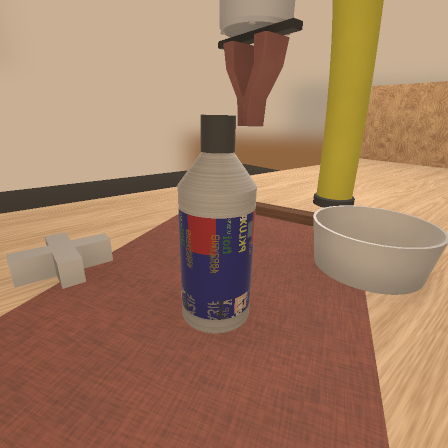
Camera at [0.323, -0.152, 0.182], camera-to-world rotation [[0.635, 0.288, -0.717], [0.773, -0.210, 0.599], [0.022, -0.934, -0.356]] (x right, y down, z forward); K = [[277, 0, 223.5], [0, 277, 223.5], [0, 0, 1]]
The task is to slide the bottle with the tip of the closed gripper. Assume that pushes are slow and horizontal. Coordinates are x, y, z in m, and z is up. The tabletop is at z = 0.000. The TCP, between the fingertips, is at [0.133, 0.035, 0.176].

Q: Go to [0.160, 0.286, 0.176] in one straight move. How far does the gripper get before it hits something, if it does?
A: All the way
